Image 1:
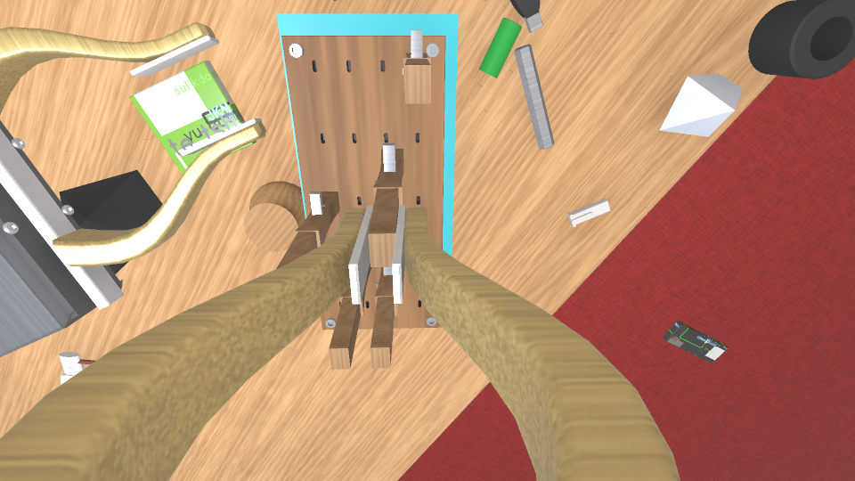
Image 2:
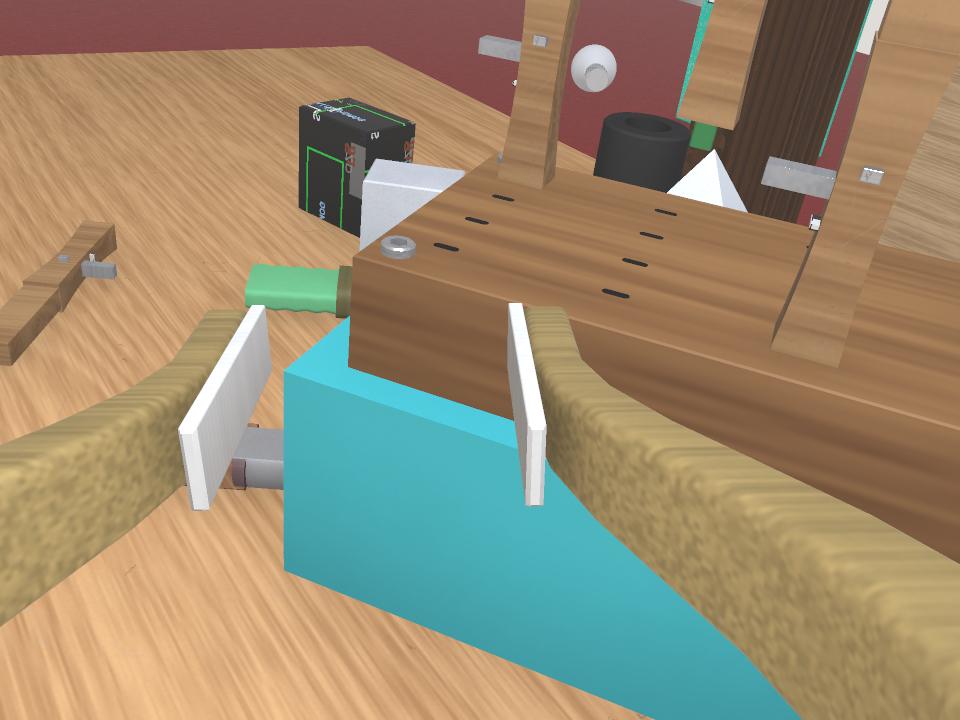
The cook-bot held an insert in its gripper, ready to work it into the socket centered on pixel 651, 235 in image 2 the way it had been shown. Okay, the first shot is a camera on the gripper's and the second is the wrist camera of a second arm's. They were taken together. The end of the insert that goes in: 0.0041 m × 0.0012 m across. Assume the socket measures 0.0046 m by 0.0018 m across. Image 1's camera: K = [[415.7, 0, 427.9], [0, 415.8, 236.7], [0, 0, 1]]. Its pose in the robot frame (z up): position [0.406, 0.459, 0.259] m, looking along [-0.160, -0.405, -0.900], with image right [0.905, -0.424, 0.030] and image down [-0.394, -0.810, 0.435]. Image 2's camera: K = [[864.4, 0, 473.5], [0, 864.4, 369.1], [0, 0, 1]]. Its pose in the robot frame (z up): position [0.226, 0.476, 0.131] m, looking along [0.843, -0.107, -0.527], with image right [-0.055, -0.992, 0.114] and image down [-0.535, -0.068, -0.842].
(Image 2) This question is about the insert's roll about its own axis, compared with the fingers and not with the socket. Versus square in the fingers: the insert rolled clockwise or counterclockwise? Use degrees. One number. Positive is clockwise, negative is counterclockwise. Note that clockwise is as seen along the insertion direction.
0.0
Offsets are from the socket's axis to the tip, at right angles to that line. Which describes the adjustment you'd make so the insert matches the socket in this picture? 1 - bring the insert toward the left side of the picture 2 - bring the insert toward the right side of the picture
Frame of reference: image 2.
1
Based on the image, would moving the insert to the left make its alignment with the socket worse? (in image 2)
No
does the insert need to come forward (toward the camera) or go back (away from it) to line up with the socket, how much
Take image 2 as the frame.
forward, 3 mm
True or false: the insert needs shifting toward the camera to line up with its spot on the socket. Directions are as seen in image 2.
True
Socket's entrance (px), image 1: [386, 138]
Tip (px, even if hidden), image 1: [393, 157]
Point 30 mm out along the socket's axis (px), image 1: [381, 155]
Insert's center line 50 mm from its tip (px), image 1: [388, 202]
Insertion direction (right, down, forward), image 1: [-0.03, -0.43, 0.90]
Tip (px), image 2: [699, 148]
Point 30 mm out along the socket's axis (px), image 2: [690, 73]
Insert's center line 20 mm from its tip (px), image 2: [732, 32]
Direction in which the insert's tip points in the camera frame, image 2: [-0.14, 0.84, 0.52]
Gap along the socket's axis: 17 mm
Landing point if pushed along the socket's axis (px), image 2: [677, 234]
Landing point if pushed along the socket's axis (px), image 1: [394, 147]
